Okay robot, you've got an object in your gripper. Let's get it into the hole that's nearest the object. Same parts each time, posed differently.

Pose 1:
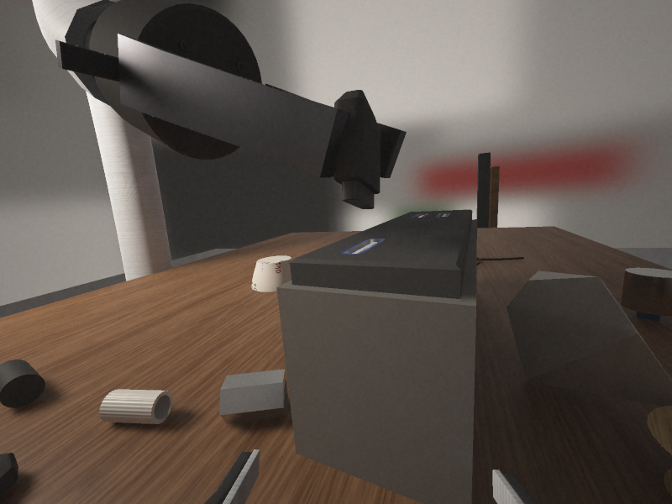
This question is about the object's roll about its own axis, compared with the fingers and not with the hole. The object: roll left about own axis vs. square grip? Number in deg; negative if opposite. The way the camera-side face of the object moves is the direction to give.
-18

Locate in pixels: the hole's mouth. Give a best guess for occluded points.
[365, 245]

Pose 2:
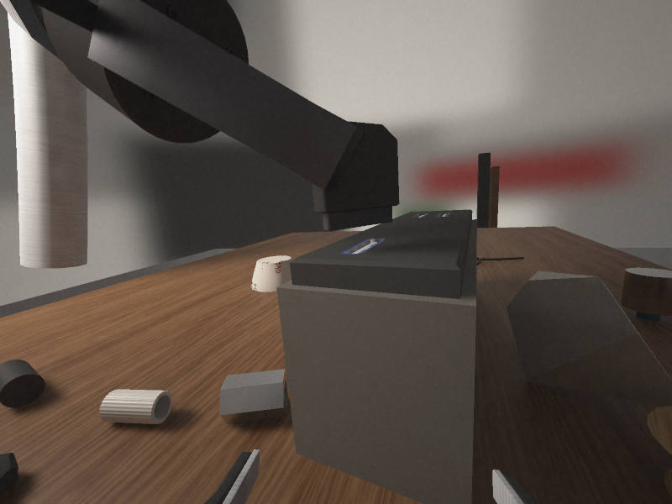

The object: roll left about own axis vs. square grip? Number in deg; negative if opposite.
32

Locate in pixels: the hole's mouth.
[365, 245]

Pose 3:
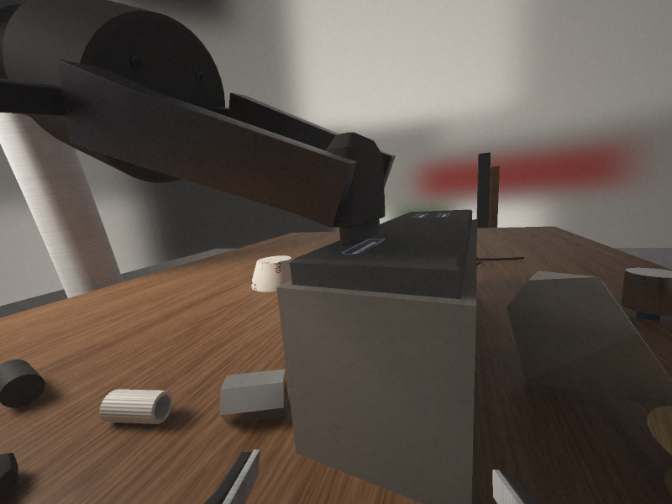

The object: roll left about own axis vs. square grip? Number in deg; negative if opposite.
0

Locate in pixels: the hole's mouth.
[365, 245]

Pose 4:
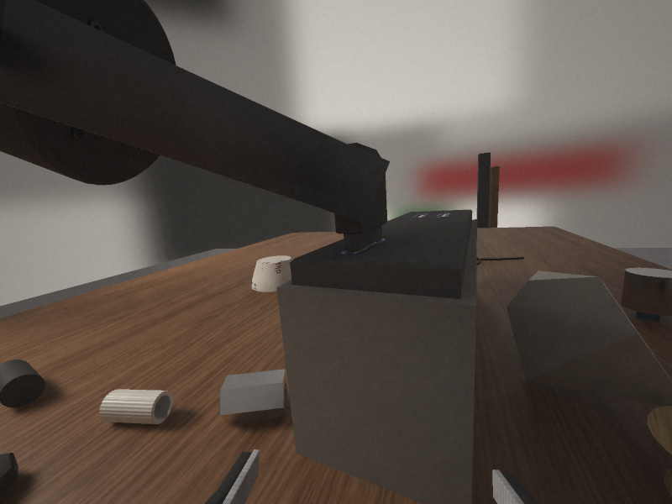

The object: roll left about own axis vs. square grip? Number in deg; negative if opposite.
22

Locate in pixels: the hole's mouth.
[365, 245]

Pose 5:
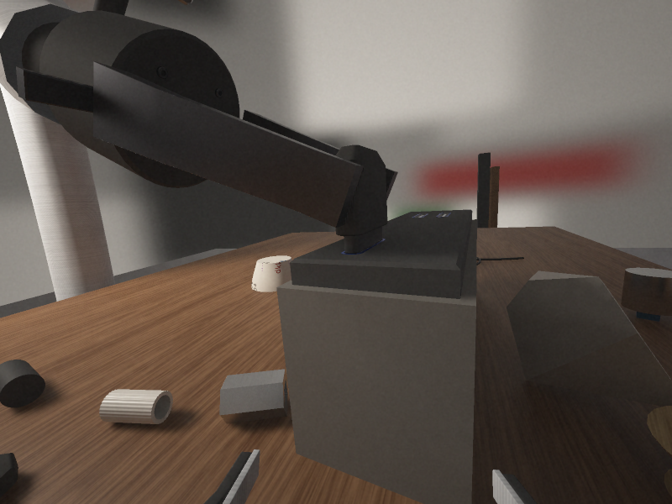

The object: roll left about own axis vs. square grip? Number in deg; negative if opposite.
0

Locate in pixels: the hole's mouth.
[365, 245]

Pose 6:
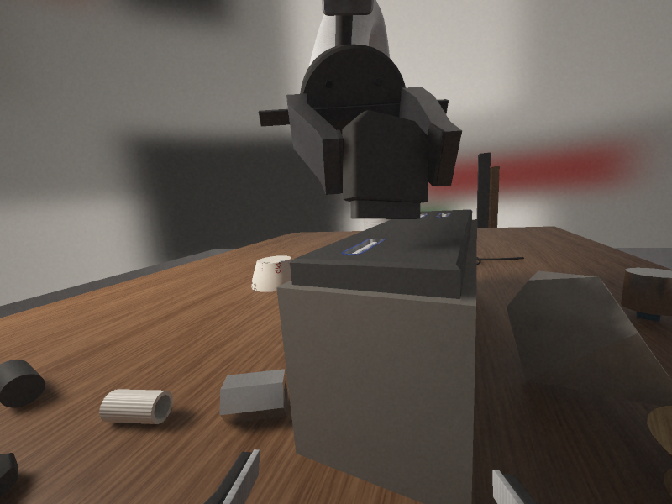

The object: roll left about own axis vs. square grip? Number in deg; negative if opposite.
-27

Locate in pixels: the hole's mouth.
[365, 245]

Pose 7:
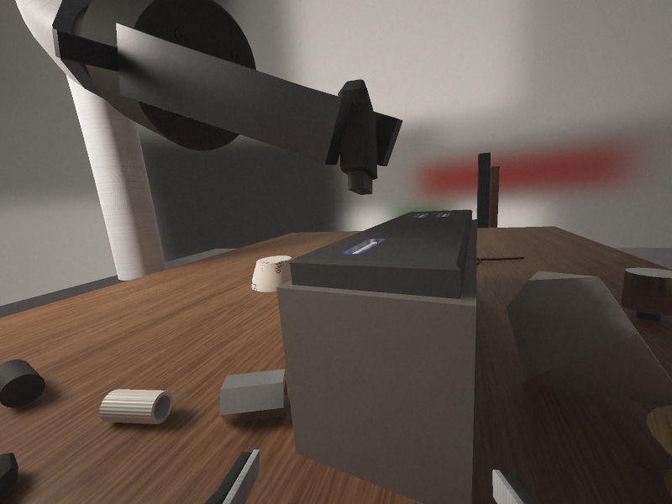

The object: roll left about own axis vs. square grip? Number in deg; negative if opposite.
-21

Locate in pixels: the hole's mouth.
[365, 245]

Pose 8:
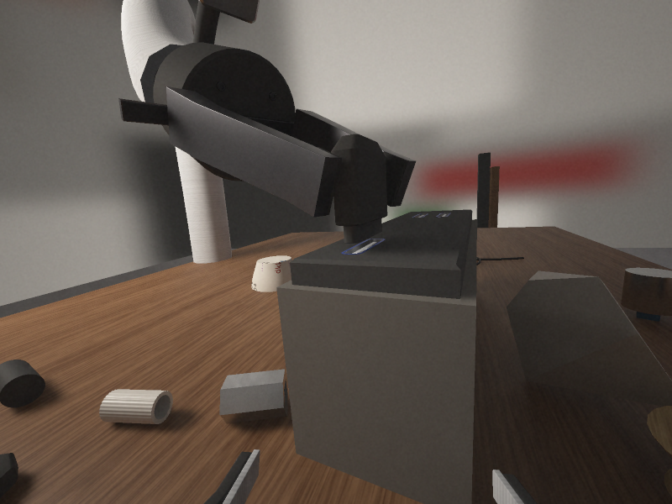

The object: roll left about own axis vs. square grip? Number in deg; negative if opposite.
-22

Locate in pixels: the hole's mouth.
[365, 245]
